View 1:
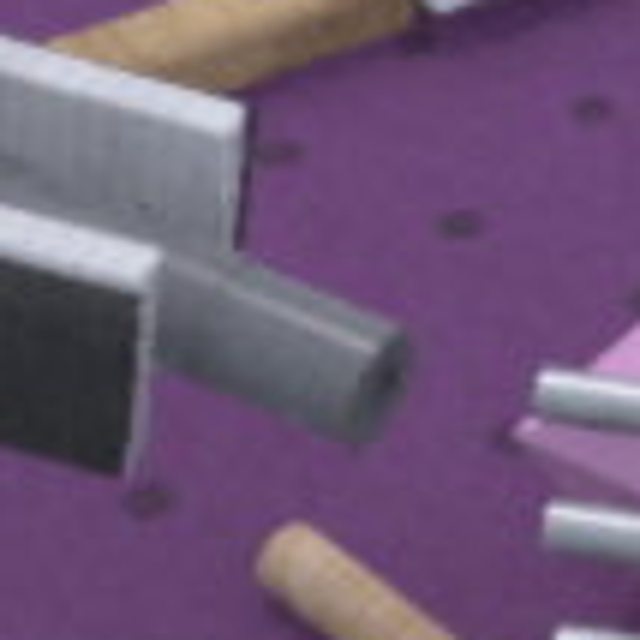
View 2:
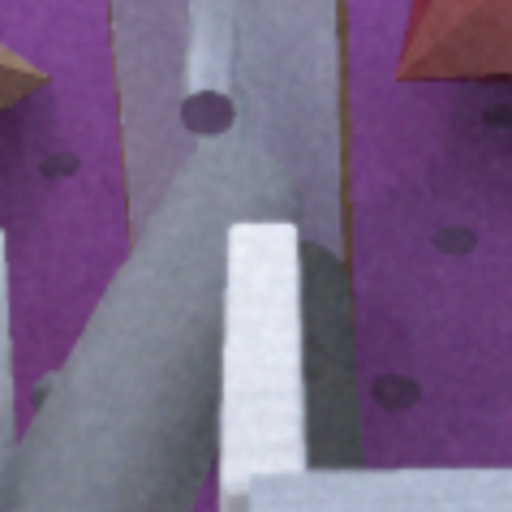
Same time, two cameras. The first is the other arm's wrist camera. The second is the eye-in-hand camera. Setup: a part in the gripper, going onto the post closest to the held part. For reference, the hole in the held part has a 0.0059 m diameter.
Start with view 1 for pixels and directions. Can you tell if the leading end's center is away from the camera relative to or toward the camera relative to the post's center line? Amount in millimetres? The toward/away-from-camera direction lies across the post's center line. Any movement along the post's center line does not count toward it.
Toward, 3.1 mm
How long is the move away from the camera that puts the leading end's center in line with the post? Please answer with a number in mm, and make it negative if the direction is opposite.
3.1
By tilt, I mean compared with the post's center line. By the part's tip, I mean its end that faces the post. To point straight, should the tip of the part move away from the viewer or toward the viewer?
away
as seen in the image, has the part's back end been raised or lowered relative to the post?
it's been raised.
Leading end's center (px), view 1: [382, 390]
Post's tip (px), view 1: [542, 394]
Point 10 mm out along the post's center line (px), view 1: [442, 379]
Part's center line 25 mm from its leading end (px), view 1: [162, 295]
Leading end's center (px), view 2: [239, 203]
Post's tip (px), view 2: [207, 113]
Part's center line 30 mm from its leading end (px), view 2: [134, 418]
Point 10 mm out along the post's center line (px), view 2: [203, 178]
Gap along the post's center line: 14.8 mm
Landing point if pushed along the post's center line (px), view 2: [243, 106]
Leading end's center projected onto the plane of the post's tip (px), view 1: [531, 412]
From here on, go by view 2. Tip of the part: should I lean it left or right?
Left.
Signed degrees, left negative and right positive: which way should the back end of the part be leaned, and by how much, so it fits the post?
+14°
